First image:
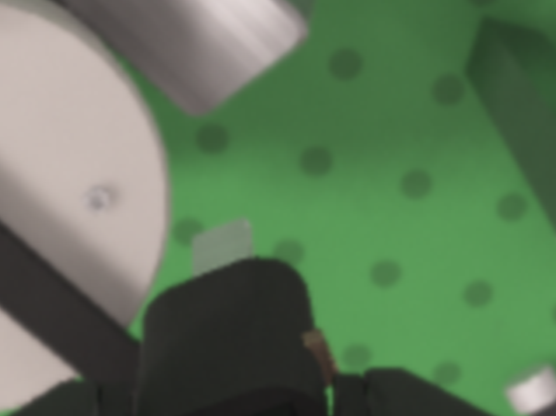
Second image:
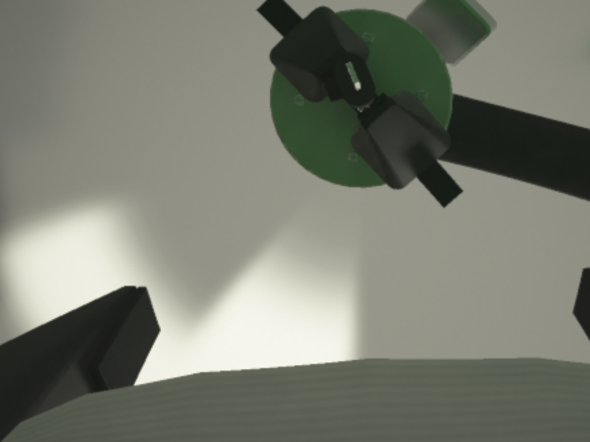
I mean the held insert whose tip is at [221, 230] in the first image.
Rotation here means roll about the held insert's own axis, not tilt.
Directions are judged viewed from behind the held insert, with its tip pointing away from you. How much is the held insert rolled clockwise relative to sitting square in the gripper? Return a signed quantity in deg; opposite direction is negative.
-21
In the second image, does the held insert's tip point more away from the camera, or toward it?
Toward
